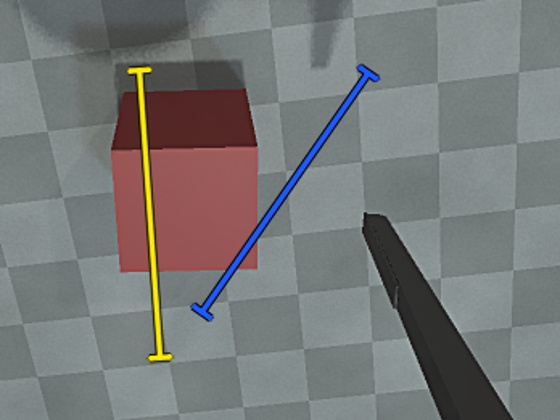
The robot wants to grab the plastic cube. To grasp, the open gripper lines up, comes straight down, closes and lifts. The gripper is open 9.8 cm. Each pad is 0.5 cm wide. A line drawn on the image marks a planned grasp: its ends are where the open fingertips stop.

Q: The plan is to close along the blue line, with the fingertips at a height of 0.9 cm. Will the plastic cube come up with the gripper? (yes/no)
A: no
